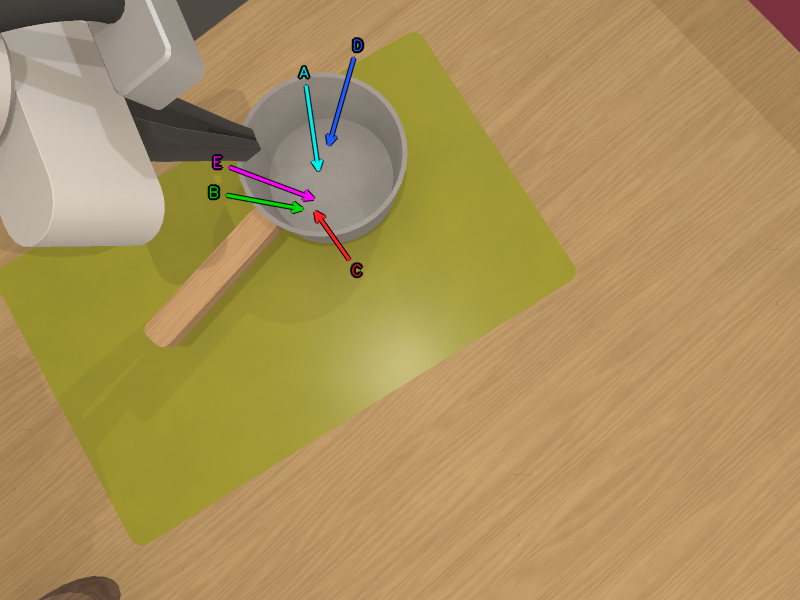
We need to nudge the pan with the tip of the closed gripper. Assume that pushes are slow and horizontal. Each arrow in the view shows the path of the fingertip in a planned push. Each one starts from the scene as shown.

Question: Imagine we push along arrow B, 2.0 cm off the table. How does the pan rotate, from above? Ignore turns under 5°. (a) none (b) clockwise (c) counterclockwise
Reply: c

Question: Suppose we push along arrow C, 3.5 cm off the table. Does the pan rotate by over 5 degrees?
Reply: Yes.
